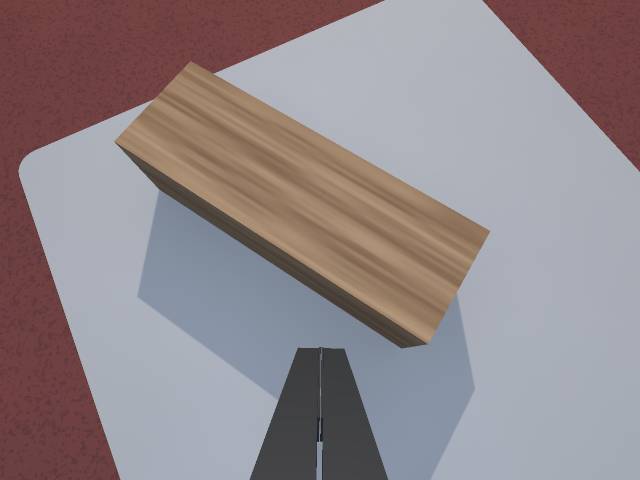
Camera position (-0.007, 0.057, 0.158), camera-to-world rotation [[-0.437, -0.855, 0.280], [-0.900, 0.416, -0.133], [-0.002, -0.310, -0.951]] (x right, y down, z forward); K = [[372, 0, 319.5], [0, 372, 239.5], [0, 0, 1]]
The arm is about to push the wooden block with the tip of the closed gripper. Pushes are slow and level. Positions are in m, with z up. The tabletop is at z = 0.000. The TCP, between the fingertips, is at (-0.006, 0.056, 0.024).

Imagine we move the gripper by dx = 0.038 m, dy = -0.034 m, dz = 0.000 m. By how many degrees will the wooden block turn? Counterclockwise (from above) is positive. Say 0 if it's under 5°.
23

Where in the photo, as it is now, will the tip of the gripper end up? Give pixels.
(357, 226)

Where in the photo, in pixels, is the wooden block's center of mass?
(297, 206)
